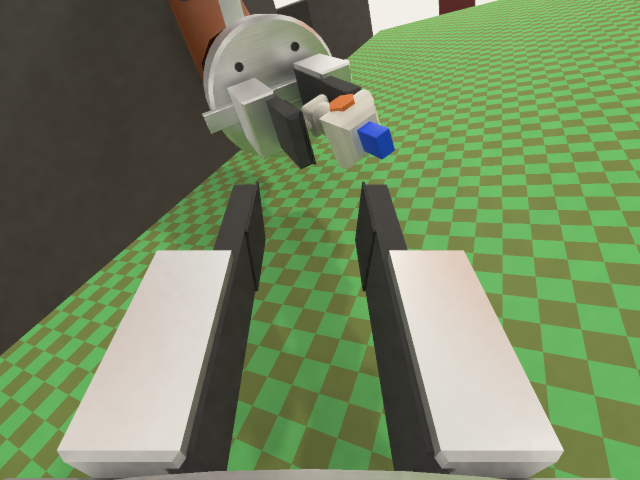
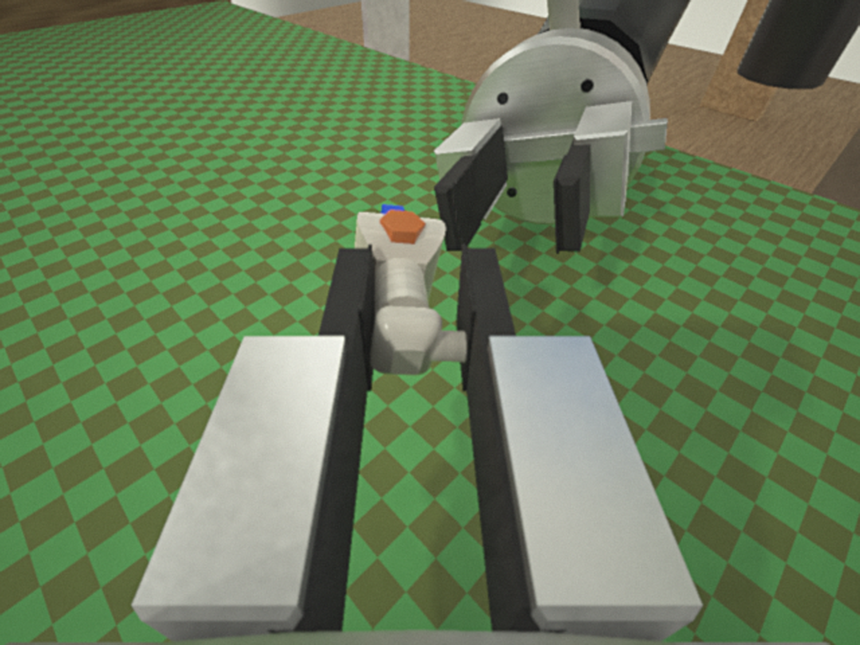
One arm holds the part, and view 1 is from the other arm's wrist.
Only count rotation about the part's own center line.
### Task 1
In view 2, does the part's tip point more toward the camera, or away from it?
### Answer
Away
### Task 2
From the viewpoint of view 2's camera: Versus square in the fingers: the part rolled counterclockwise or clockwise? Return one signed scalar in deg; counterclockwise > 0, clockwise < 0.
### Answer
-9.8
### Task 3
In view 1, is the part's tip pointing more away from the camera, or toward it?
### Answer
Toward
